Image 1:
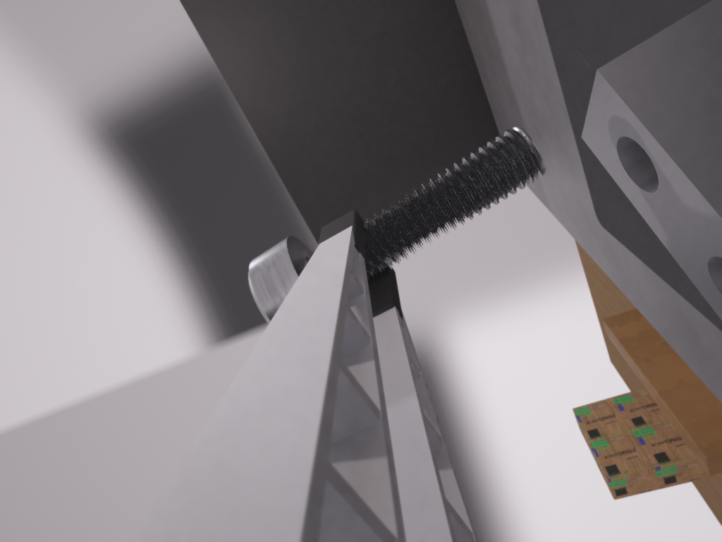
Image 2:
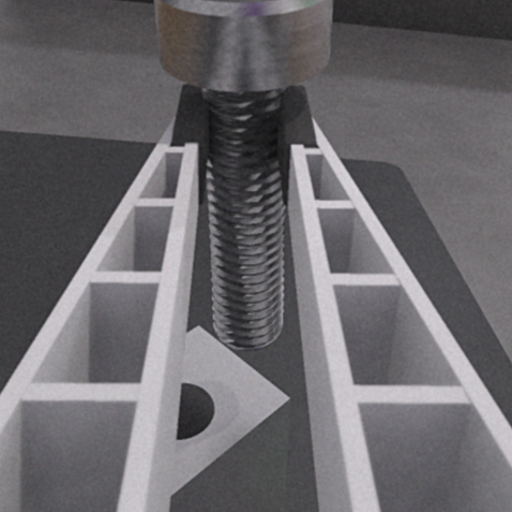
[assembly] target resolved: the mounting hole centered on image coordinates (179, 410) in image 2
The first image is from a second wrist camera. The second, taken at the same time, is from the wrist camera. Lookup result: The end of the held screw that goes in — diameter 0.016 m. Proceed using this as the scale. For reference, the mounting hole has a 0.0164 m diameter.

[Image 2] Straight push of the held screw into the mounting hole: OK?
Not yet. Tilt the held screw's rear end 2° away from the camera, pivoting on its tip. Shift the held screw 16.3 mm left and 4.6 mm toward the camera. Then guide it straight in.
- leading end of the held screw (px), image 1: [529, 150]
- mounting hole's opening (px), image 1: [636, 164]
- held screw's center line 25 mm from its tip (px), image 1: [446, 201]
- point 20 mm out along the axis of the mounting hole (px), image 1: [563, 204]
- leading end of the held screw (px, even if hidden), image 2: [248, 326]
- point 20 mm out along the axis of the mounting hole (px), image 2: [176, 347]
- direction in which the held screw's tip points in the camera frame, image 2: [0.01, 0.86, 0.51]
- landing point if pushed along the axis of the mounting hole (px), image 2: [247, 391]
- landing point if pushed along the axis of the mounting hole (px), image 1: [605, 106]
